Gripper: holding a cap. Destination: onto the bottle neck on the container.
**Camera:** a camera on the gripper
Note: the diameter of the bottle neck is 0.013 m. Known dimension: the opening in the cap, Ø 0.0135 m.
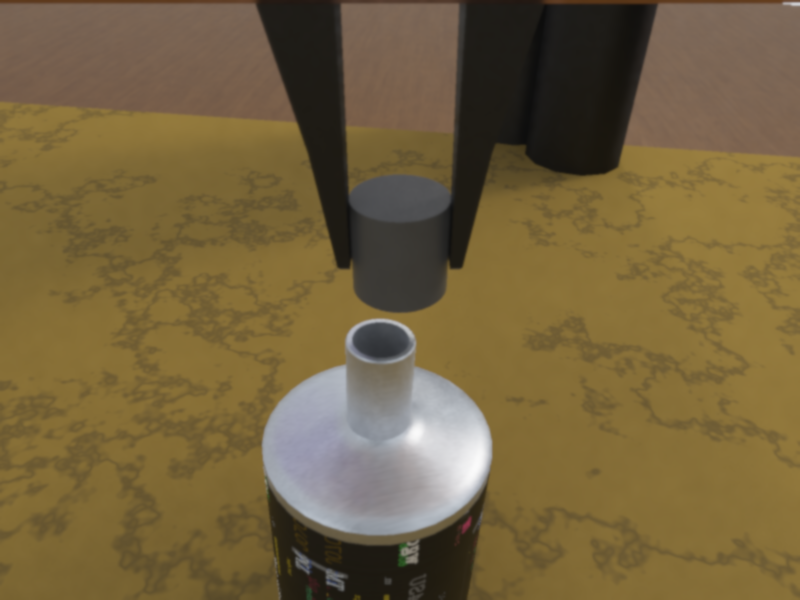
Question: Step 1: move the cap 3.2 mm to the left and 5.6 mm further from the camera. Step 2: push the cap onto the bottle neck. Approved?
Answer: Not yet. That move goes the wrong way. Swing the cap's back end 2° to the right, pivoting on its bottom. Shift the cap 3.2 mm to the left and 5.6 mm nearer to the camera. Then slide it straight on.
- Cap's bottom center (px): (400, 285)
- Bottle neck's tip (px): (380, 339)
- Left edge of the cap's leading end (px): (353, 285)
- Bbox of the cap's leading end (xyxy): [353, 260, 446, 314]
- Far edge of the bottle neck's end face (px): (382, 318)
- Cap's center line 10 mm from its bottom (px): (400, 239)
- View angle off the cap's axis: 55°
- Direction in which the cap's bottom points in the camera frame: [0.00, 0.81, 0.59]
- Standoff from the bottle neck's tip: 8.3 mm
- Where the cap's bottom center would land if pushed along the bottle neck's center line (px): (398, 321)
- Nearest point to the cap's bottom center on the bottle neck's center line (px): (381, 302)
